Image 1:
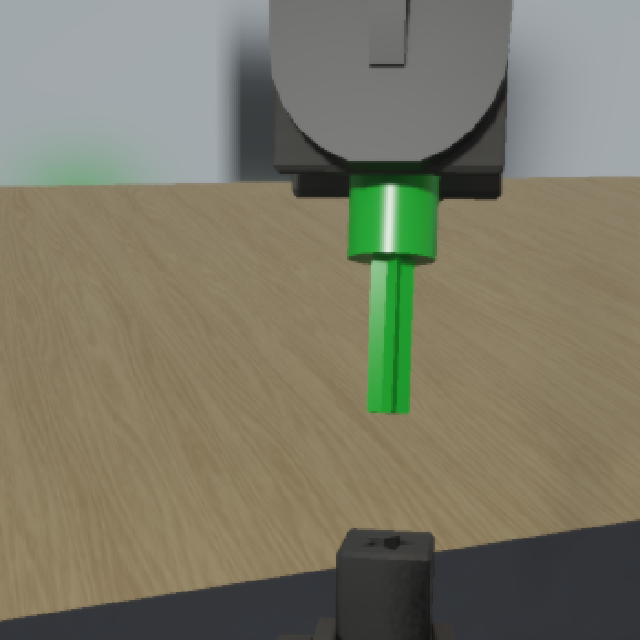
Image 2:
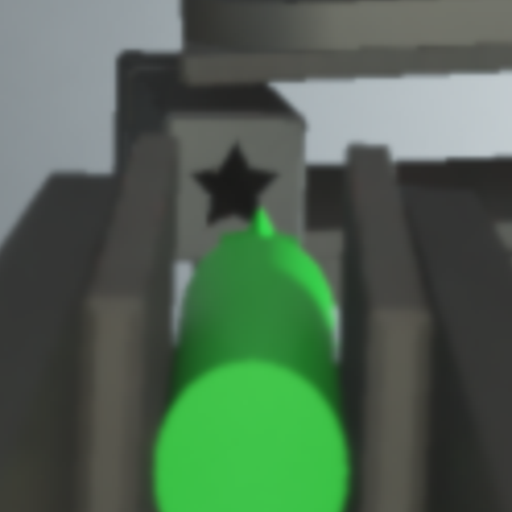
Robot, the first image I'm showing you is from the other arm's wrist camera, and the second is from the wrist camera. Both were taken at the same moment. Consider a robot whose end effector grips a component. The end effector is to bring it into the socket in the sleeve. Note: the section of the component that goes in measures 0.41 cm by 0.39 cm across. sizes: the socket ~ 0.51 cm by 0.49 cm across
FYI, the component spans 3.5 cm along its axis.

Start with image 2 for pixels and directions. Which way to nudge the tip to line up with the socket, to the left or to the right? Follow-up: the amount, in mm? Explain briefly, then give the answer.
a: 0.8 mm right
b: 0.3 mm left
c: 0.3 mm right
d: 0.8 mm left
Tip at (259, 247), socket at (234, 189)
Gap along the axis ≈ 12.3 mm
Pushed straight in, it lands at (221, 196)
Its miss has a component of 13.2 px to the left
Scale that way ≈ 16.97 px/mm
Offset = 13.2 / 16.97 = 0.8 mm
Answer: a
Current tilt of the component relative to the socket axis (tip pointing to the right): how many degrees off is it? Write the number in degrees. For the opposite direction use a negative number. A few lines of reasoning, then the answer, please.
Tip at (259, 247)
30 mm back along its center line: (252, 430)
If it were straight, that would be at (394, 428)
The difference has a component of 139.2 px to the left
At about 24.52 px/mm, that's 139.2 / 24.52 = 5.7 mm
Its rear end leans asin(5.7 / 30) = 11° that way, so its tip points to the right
Answer: 11
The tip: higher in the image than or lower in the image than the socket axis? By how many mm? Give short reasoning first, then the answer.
Tip at (259, 247), socket at (234, 189)
Gap along the axis ≈ 12.3 mm
Pushed straight in, it lands at (221, 196)
Its miss has a component of 7.4 px toward the bottom of the picture
Scale that way ≈ 17.15 px/mm
Offset = 7.4 / 17.15 = 0.4 mm
Answer: 0.4 mm lower
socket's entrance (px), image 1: (387, 541)
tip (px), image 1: (386, 413)
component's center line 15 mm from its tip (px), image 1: (392, 253)
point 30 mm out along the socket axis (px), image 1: (395, 219)
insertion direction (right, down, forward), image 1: [-0.02, 0.98, 0.20]
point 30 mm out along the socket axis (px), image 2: (346, 332)
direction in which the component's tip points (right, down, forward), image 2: [0.03, -0.01, 1.00]
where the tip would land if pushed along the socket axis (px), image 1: (383, 539)
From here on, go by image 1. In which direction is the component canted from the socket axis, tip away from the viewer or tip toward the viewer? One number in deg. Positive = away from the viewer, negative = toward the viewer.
-11
